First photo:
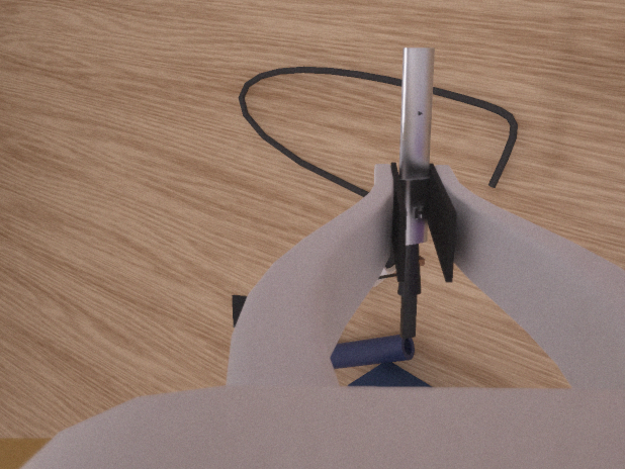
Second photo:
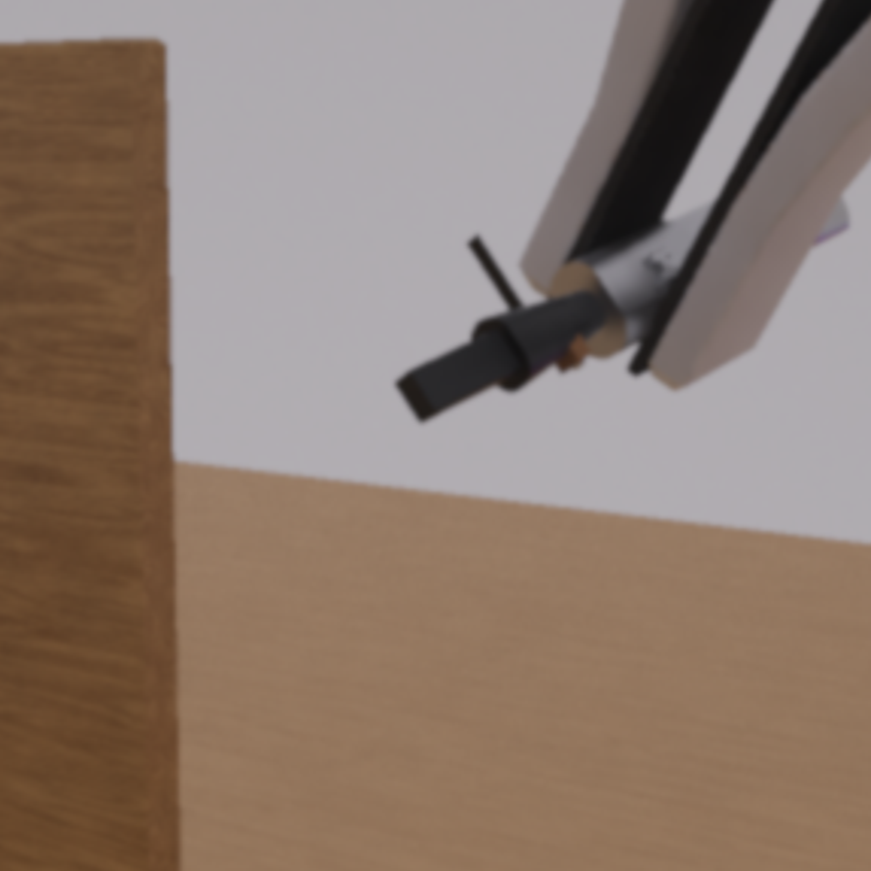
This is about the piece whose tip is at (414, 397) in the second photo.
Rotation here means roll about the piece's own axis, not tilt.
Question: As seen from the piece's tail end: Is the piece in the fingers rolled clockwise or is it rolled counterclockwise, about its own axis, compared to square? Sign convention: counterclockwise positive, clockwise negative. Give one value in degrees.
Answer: 23

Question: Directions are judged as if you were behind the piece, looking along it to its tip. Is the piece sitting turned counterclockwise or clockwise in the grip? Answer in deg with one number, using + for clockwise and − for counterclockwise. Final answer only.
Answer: -23
